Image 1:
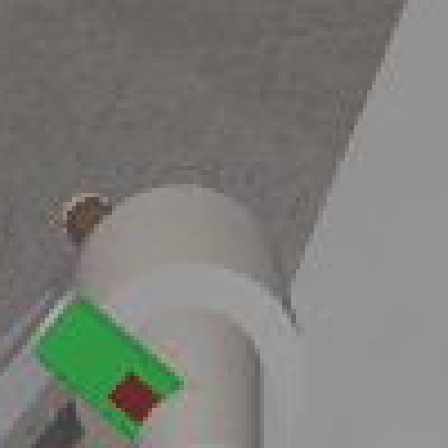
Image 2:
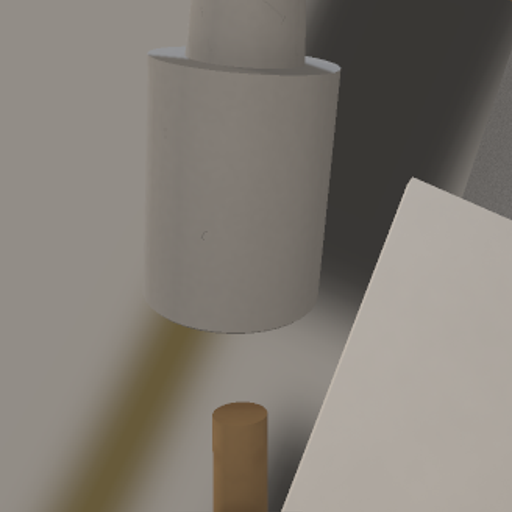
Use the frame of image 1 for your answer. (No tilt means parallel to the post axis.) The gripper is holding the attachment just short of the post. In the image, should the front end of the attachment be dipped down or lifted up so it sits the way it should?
down
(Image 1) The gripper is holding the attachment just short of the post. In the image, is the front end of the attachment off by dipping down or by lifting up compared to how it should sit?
up
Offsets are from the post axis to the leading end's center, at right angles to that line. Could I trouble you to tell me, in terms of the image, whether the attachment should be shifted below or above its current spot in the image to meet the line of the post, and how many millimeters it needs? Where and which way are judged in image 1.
Below, 1.3 mm
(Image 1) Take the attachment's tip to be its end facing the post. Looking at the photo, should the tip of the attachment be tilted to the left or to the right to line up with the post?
To the left.
